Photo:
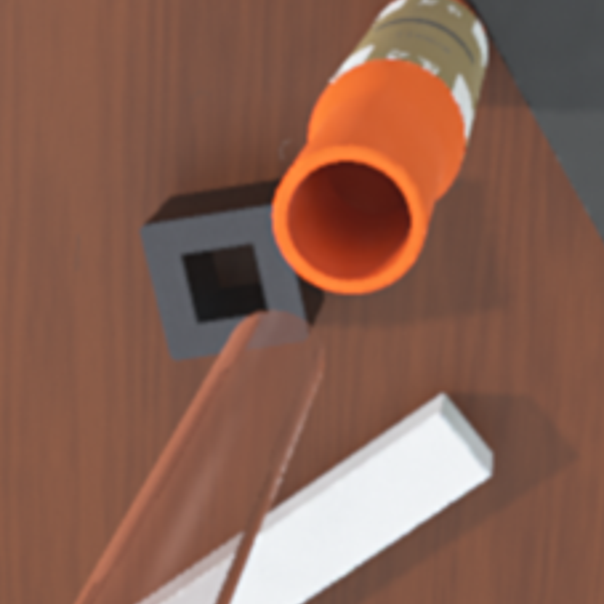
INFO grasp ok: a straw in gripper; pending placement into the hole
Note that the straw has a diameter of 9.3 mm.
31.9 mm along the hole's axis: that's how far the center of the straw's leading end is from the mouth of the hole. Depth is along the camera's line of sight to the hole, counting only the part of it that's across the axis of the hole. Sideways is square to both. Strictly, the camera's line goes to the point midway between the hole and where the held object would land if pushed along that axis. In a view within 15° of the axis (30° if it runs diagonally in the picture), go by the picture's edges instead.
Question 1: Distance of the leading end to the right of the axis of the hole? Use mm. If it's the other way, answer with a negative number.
-1
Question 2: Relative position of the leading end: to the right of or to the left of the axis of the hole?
Left
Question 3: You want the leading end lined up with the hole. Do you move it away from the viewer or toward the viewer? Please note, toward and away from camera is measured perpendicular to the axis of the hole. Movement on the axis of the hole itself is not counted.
Toward
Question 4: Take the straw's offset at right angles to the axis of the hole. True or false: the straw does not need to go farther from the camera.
True
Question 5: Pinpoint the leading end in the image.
x=276, y=356
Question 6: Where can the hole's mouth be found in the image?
x=349, y=221
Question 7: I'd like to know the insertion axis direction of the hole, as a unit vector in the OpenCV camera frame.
[0.02, -0.29, 0.96]
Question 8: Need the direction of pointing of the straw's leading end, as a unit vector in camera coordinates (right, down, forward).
[0.02, -0.29, 0.96]
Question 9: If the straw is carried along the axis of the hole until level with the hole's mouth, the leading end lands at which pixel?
x=323, y=259
